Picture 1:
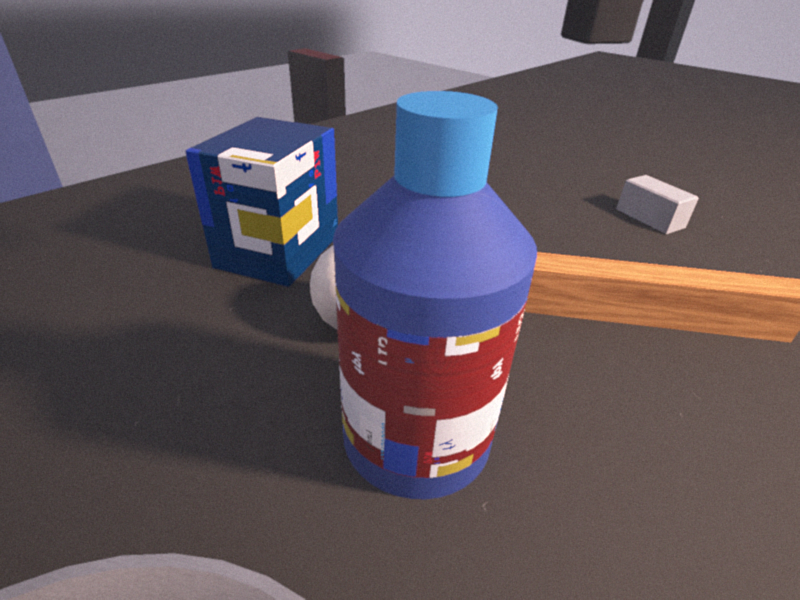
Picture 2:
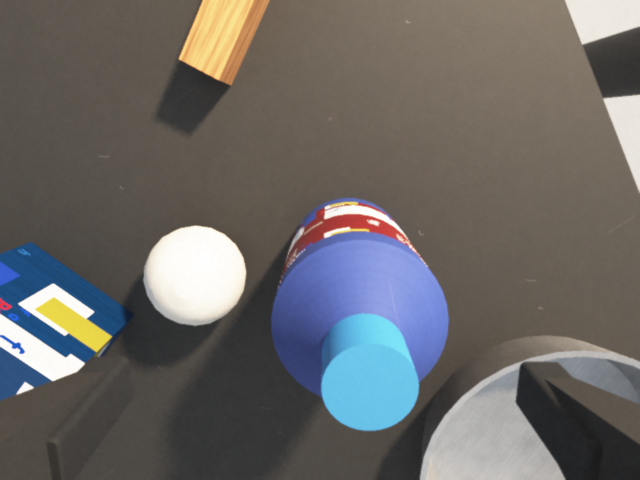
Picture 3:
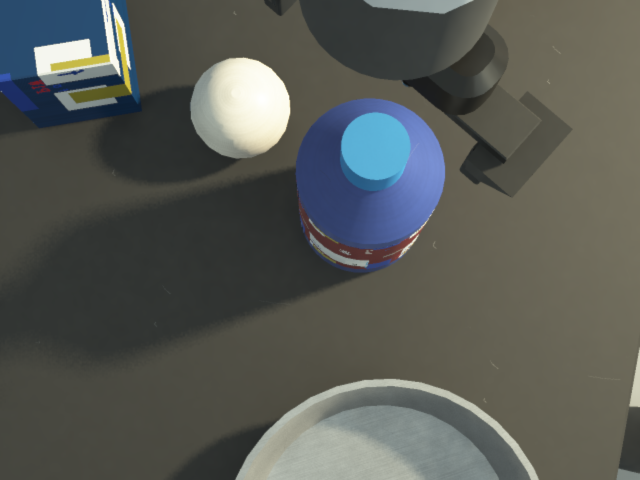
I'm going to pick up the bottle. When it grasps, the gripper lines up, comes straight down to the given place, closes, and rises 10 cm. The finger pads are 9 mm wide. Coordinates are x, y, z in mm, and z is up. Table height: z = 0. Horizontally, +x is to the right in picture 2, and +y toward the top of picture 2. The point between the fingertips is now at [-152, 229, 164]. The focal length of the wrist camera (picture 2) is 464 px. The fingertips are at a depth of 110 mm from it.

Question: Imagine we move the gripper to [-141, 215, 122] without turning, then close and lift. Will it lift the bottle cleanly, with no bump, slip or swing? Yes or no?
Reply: Yes

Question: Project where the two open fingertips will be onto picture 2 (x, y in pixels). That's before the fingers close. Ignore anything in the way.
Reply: [217, 349] and [493, 352]

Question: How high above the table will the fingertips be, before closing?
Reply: 122 mm
